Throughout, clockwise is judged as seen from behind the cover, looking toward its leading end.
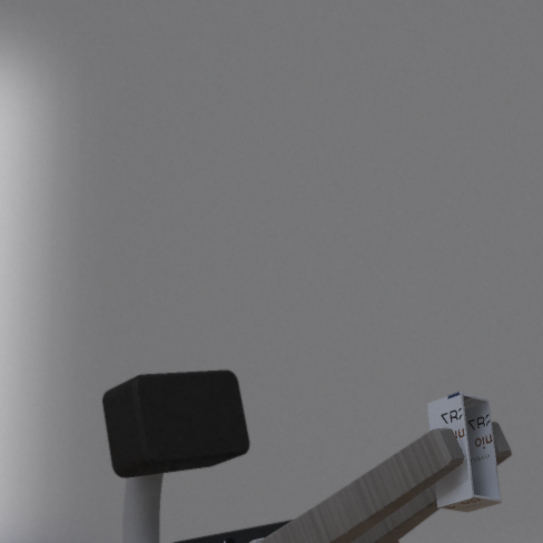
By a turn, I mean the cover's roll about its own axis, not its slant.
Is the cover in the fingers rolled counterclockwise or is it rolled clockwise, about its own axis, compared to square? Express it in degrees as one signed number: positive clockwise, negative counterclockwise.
-13
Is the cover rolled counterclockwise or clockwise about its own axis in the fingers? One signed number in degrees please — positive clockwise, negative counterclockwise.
-13
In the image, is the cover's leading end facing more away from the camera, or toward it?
toward
